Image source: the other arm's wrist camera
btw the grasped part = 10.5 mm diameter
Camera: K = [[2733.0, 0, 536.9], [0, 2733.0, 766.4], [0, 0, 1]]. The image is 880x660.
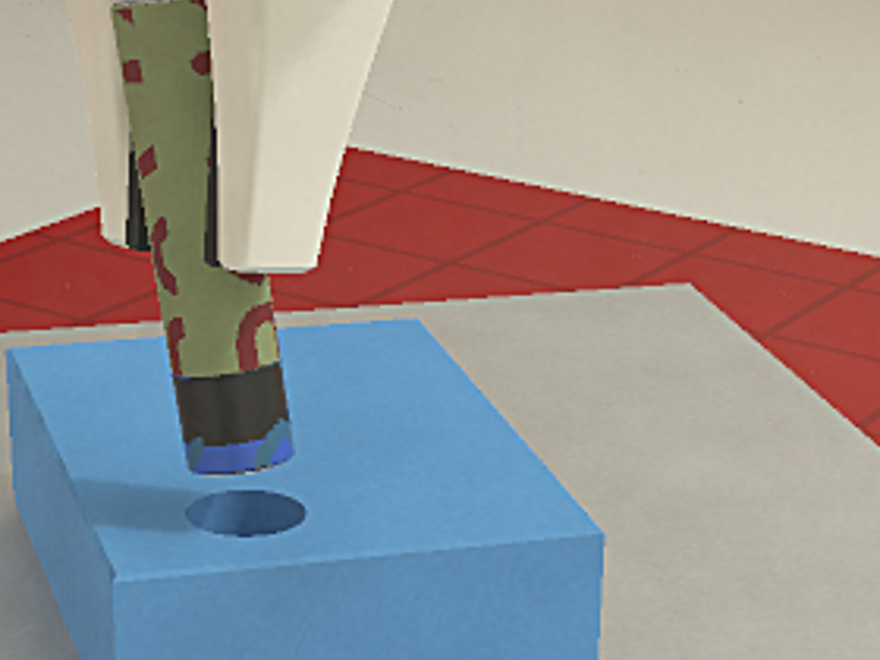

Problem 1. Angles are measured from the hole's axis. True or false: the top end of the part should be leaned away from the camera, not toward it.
False

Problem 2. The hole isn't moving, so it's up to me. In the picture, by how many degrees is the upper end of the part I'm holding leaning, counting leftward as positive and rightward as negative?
8°

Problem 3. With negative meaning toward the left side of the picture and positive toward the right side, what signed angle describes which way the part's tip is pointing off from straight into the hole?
+8°
